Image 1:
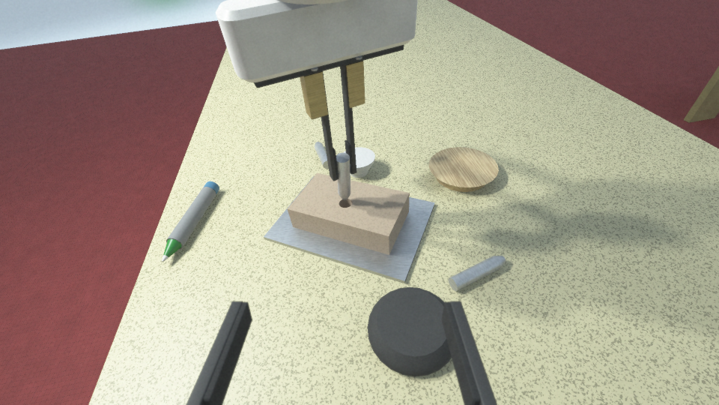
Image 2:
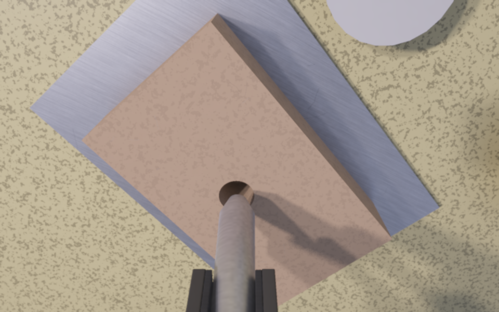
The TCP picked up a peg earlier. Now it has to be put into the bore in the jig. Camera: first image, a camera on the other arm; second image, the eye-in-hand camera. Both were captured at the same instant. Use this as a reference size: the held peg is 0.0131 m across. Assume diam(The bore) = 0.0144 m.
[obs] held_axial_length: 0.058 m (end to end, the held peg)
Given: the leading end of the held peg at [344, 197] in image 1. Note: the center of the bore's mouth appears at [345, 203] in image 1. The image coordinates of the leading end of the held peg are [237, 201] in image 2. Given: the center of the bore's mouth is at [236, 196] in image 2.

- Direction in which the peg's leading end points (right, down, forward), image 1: [0.00, 0.61, 0.79]
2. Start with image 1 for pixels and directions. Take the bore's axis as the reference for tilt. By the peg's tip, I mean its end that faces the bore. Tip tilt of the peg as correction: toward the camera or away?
As correction, the tip should be tilted 10° toward the camera.
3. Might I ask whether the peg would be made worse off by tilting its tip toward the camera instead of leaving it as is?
No
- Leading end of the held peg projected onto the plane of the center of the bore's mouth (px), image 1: [345, 201]
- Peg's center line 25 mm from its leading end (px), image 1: [343, 181]
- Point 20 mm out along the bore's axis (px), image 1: [343, 188]
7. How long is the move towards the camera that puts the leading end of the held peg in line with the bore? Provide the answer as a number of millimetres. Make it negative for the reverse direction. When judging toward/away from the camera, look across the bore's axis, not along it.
1.9
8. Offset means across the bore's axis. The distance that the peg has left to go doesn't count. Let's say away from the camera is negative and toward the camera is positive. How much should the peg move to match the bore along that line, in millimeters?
+1.9 mm
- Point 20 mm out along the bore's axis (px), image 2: [234, 226]
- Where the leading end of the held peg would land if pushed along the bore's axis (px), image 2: [238, 192]
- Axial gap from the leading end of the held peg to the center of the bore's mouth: 6.4 mm
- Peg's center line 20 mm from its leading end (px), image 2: [235, 241]
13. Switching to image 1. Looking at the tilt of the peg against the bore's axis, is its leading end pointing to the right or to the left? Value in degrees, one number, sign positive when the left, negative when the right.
3
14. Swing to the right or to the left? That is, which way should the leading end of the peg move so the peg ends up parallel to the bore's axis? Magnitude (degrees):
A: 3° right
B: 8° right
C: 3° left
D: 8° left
A
